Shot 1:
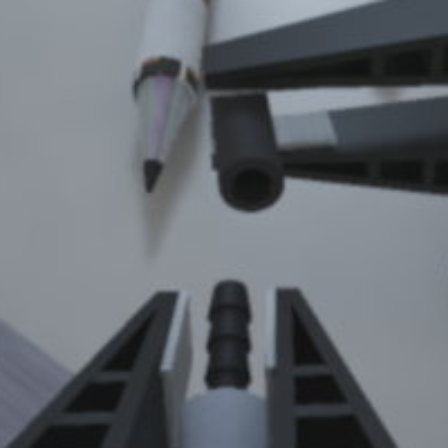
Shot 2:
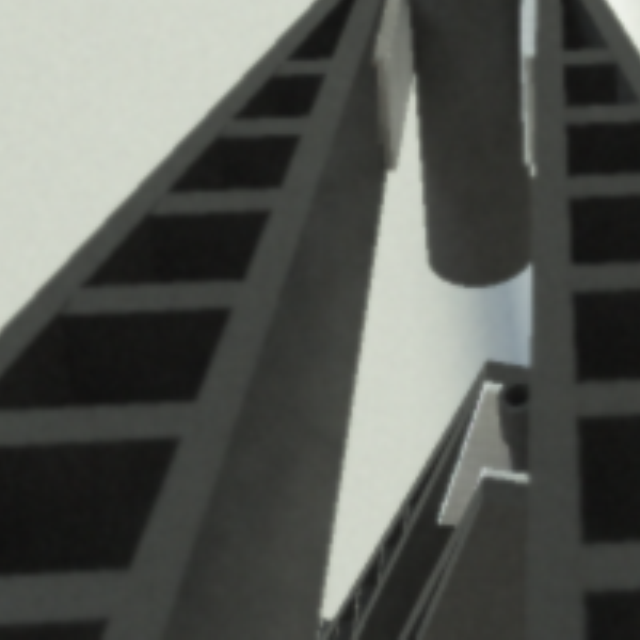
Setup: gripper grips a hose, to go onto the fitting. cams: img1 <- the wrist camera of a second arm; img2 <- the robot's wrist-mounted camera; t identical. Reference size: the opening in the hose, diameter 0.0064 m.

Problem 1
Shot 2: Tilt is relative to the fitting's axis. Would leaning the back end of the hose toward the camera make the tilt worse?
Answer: No
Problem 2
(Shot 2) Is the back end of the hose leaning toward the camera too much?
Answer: No
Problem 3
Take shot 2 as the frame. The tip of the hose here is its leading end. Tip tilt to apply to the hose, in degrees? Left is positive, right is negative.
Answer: -11°
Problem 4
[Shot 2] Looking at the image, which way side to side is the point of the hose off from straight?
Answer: Left
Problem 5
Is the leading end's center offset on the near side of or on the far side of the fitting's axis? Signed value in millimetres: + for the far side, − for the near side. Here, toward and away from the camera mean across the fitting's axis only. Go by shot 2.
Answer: -2.8
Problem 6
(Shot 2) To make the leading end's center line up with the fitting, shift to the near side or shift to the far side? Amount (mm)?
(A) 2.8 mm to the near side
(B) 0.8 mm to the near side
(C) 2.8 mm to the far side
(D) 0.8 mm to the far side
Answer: C
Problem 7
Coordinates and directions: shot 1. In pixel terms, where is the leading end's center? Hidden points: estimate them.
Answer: (251, 186)
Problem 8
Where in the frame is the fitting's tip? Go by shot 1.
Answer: (230, 290)
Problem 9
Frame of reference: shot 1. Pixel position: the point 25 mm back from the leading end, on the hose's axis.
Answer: (240, 106)
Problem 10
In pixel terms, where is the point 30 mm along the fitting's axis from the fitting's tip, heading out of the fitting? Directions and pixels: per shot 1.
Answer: (234, 144)
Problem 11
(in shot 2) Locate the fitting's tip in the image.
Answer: (518, 394)
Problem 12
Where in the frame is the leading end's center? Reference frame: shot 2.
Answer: (481, 256)
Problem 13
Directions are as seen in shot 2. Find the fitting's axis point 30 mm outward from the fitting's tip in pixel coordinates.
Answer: (452, 168)
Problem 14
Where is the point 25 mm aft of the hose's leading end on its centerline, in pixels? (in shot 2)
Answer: (468, 19)
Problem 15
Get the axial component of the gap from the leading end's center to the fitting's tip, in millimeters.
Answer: 21.3 mm
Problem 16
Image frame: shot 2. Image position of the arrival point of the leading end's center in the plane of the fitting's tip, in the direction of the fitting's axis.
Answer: (527, 413)
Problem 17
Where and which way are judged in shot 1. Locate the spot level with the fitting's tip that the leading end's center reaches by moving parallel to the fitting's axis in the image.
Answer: (250, 294)
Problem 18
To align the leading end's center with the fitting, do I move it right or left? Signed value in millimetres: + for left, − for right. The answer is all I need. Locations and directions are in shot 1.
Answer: +2.8
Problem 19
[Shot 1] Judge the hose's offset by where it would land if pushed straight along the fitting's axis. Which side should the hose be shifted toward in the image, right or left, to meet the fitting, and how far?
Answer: Left, 2.8 mm
